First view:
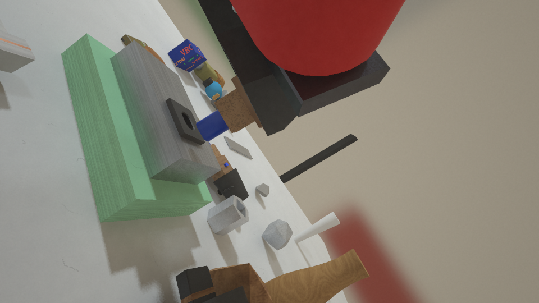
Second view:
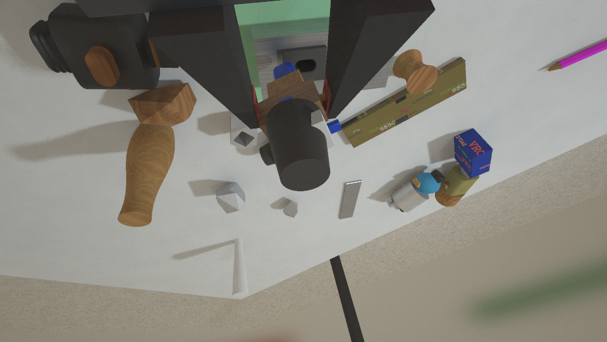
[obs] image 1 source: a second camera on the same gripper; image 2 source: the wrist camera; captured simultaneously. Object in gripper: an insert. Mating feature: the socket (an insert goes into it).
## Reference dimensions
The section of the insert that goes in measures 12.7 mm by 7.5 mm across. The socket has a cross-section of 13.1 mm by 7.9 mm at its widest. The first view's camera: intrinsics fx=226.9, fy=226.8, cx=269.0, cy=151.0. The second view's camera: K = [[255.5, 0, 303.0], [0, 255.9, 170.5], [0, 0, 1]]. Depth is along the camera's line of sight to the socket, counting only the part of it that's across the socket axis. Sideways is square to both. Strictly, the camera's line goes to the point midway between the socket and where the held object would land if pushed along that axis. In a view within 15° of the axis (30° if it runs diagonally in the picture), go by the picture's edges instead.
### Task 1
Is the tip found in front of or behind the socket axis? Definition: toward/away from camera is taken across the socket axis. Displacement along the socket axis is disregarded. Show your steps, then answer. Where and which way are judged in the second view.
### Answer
The second view: tip at [283, 69], socket at [305, 66]
The first view: tip at [202, 132], socket at [188, 120]
Let g be the gap along the axis, d the offset away from the second view's camera, and s the offset to the right in the second view
s ≈ -13.2 mm
In the second view it looks -3.7 mm out along the axis: 0.51 g + 0.86 d + 0.07 s = -3.7
In the first view it looks 2.3 mm out along the axis: 0.94 g + 0.32 d + 0.12 s = 2.3
Solving: g = 6.6 mm, d = -7.1 mm
Answer: in front

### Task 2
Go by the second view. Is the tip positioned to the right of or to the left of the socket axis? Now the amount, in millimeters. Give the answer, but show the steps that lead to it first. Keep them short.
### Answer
Tip at [283, 69], socket at [305, 66]
Gap along the axis ≈ 6.6 mm
Pushed straight in, it lands at [281, 63]
Its miss has a component of 21.7 px to the left
Scale that way ≈ 1.64 px/mm
Offset = 21.7 / 1.64 = 13.2 mm
Answer: left, 13.2 mm

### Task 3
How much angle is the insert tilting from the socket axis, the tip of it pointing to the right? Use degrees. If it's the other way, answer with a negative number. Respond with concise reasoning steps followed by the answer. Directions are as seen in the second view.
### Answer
Tip at [283, 69]
50 mm back along its center line: [294, 124]
If it were straight, that would be at [298, 124]
The difference has a component of 4.1 px to the left
At about 2.15 px/mm, that's 4.1 / 2.15 = 1.9 mm
Its tail end leans asin(1.9 / 50) = 2° that way, so its tip points to the right
Answer: 2

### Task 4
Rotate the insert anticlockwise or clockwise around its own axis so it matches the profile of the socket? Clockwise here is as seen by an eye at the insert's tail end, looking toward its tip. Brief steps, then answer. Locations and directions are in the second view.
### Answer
Across its tip, its midline runs from [274, 73] to [292, 65]
Matched to the socket, that would run from [273, 70] to [293, 68]
So it's rolled about 22° anticlockwise
Answer: clockwise

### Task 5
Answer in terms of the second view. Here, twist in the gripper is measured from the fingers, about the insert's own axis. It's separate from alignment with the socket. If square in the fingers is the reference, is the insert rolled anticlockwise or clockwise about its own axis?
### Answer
anticlockwise
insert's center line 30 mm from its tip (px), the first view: [246, 105]
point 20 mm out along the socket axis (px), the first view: [214, 103]
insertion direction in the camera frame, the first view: [-0.84, 0.52, 0.13]
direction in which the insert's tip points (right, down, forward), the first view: [-0.86, 0.49, 0.15]
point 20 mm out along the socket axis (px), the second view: [312, 84]
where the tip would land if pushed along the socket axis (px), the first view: [193, 138]
